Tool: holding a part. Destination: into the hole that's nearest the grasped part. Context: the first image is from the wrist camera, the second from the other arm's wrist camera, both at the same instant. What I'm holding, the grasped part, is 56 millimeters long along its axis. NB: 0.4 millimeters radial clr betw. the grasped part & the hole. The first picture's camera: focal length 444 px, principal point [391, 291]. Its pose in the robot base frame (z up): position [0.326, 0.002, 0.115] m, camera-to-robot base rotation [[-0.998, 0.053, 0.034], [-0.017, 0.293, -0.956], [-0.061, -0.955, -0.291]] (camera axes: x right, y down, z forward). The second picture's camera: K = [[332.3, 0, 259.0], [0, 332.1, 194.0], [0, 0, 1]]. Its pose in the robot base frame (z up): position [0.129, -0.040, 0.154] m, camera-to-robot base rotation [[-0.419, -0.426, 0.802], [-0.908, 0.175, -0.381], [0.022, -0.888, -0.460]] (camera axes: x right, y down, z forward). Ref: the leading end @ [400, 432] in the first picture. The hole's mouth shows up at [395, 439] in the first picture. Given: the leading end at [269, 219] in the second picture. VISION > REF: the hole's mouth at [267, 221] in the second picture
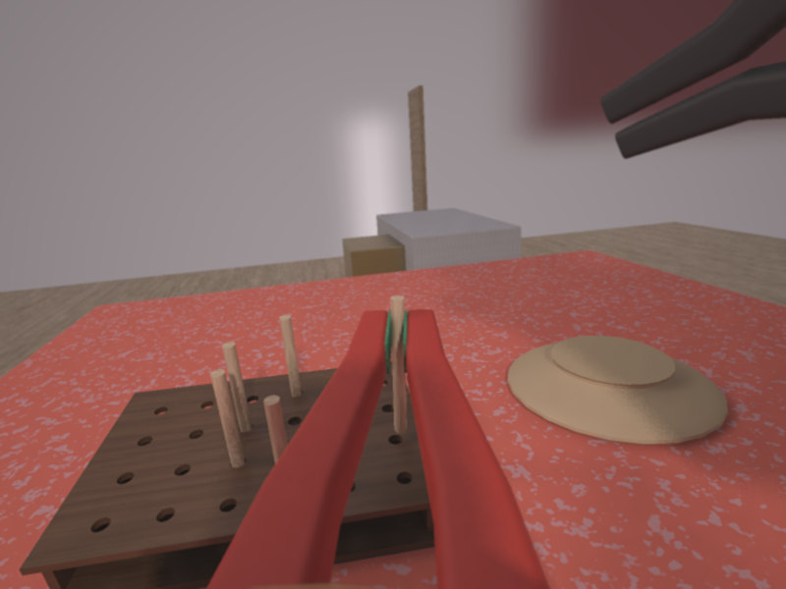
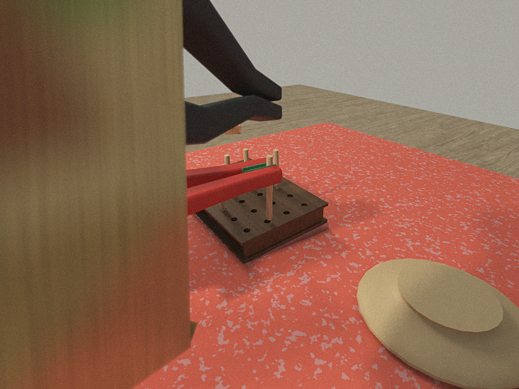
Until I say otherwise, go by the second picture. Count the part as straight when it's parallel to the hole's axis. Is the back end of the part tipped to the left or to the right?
right
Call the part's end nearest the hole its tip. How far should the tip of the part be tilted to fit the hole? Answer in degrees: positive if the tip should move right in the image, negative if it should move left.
+3°
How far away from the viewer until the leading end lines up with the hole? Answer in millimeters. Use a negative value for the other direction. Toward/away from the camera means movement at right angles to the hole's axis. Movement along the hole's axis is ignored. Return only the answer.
+1.6
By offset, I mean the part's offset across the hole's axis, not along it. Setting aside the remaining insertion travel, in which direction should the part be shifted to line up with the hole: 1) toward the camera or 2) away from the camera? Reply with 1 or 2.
2
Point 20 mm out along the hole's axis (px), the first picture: [393, 396]
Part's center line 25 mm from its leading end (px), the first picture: [399, 376]
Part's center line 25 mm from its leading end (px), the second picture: [269, 192]
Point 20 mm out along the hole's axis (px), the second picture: [266, 200]
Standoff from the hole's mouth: 2.4 mm
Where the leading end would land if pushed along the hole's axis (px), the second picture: [269, 222]
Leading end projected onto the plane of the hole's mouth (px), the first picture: [400, 437]
